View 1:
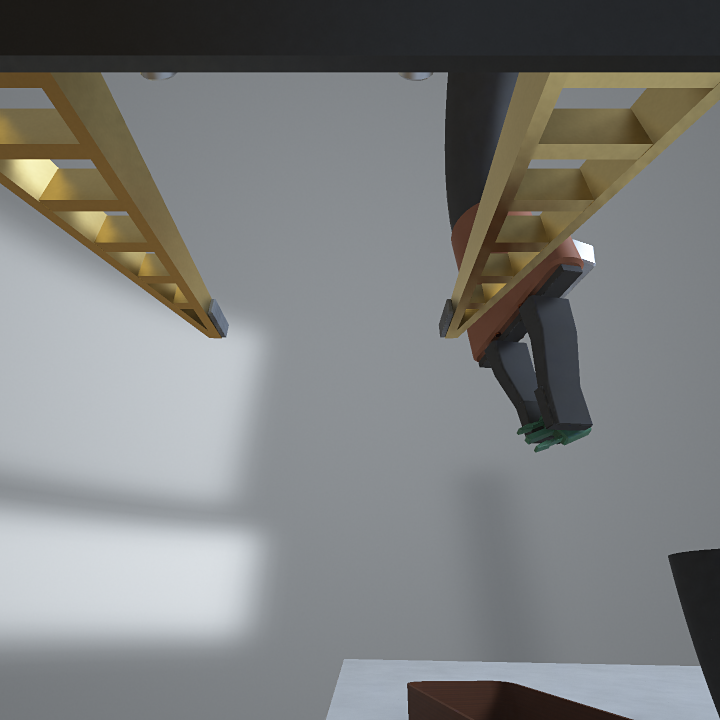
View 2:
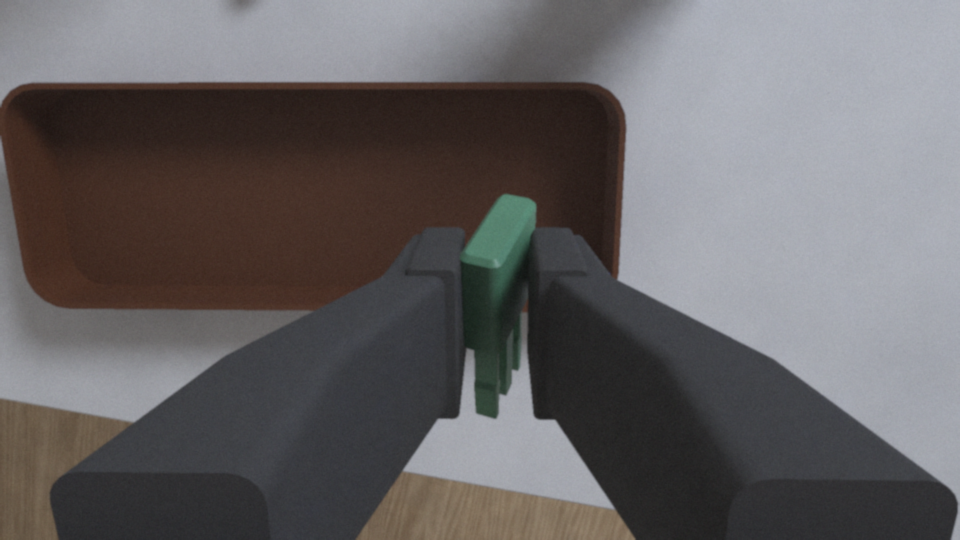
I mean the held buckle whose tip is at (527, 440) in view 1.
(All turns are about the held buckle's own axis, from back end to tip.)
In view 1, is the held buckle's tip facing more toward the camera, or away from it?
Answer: Toward
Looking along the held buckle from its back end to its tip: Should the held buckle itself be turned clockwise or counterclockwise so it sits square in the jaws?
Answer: Counterclockwise
